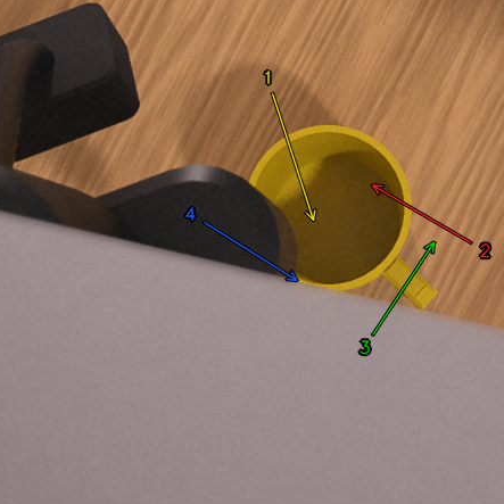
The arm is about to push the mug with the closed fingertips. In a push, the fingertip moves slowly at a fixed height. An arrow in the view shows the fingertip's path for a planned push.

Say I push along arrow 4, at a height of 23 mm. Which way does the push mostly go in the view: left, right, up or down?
right

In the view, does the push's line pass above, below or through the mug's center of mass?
Below it

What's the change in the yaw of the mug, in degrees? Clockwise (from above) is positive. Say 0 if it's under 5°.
-32
